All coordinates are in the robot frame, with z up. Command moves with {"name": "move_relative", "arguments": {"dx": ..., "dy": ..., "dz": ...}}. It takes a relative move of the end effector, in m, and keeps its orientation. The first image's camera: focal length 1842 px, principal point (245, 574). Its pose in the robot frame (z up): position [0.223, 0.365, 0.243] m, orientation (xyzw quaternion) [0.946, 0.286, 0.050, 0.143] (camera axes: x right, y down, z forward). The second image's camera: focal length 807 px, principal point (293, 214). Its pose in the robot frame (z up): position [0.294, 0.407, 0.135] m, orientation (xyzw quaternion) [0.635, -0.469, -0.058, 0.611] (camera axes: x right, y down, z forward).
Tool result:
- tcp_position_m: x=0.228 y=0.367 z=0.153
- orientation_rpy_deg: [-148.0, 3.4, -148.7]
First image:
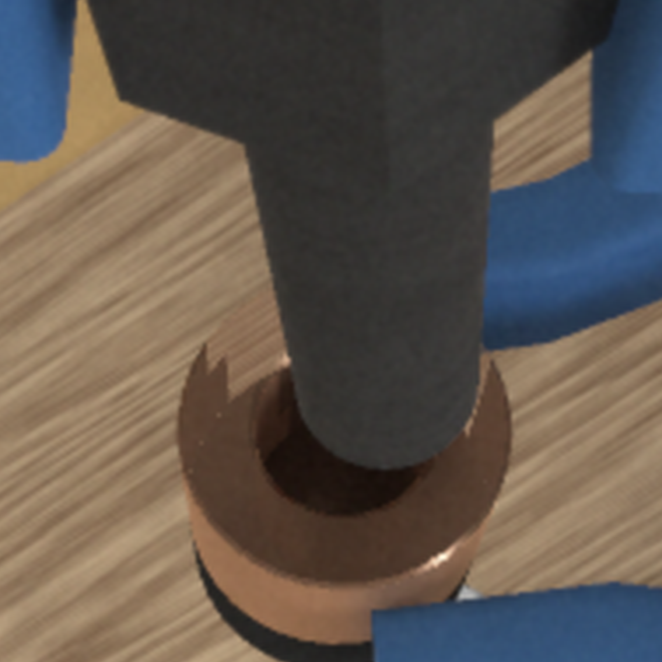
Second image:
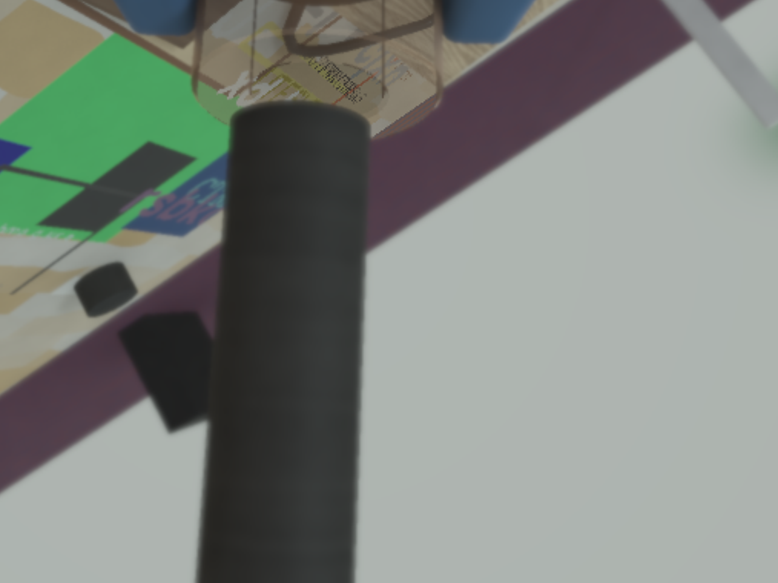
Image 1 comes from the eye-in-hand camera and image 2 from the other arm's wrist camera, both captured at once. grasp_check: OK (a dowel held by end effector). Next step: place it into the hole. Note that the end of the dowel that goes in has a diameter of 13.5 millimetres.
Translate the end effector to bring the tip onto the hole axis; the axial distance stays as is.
{"name": "move_relative", "arguments": {"dx": -0.002, "dy": -0.003, "dz": 0.001}}
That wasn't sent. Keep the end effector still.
{"name": "move_relative", "arguments": {"dx": 0.000, "dy": 0.000, "dz": 0.000}}
